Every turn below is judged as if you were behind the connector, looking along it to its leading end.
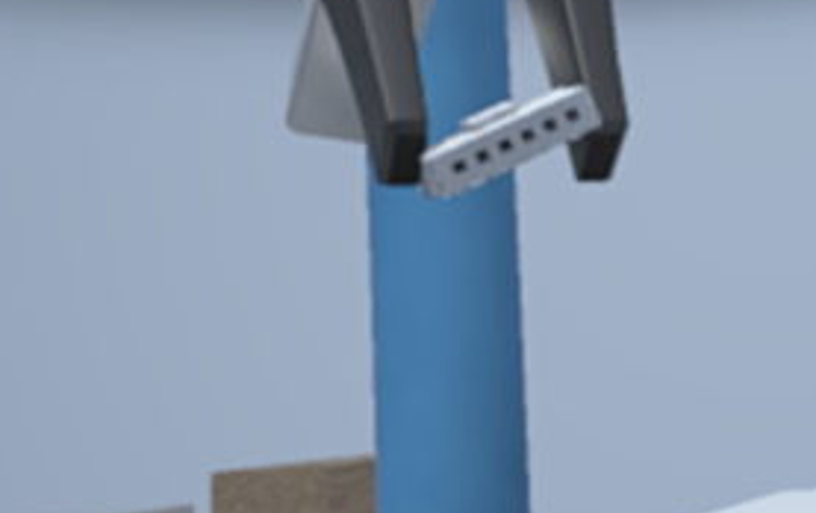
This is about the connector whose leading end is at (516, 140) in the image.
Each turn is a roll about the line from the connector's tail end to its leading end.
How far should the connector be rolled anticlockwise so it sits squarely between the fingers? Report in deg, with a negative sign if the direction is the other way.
+25
